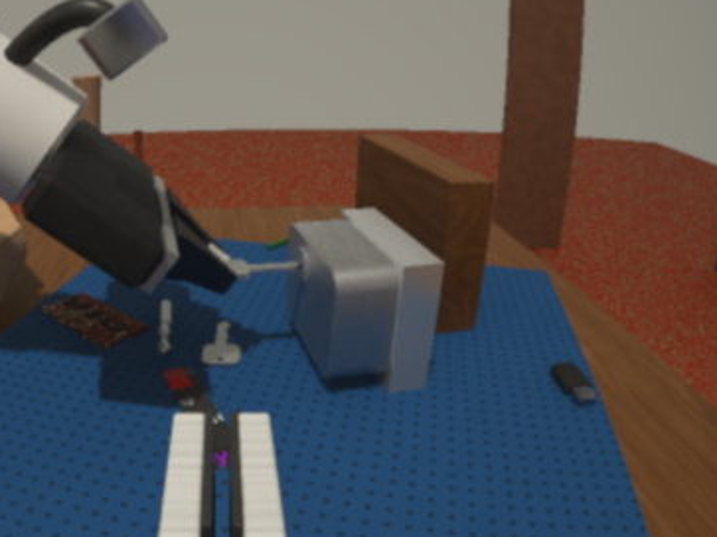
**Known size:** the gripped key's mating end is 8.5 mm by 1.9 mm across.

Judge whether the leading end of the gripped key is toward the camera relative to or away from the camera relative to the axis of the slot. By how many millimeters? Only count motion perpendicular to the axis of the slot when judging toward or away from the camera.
Can't tell exactly from this view: probably between 6.0 mm toward and 12.0 mm away. A closer look or another angle would help.
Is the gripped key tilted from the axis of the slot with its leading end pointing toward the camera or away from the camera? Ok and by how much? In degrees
Can't tell exactly from this view: somewhere between 24 degrees toward and 4 degrees away. I'd look again from closer, or from another side.
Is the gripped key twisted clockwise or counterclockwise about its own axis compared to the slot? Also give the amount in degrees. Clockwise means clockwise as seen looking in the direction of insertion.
Can't tell exactly from this view: probably between 17 degrees clockwise and 44 degrees counterclockwise. I'd look again from closer, or from another side.
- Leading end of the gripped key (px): [299, 264]
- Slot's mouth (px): [299, 264]
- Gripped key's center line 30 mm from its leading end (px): [246, 268]
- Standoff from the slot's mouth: 0.2 mm
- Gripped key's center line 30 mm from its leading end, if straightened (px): [246, 268]
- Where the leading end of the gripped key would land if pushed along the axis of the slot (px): [299, 264]
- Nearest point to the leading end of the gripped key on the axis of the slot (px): [299, 264]
